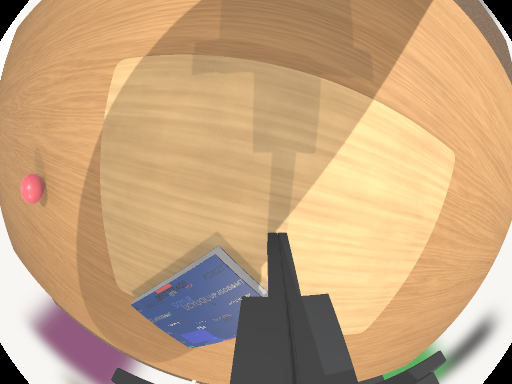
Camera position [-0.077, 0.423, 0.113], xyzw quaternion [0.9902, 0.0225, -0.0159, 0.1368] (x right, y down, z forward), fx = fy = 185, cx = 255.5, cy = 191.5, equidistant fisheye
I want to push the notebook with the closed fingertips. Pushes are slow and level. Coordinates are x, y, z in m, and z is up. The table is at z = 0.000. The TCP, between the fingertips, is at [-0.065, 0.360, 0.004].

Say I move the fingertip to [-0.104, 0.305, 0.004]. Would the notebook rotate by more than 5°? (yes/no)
no

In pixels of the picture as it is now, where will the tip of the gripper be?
[223, 290]

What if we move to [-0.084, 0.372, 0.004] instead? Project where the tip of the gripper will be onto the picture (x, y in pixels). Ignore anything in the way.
[248, 222]

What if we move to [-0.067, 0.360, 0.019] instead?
[274, 252]

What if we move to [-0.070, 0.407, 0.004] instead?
[273, 169]
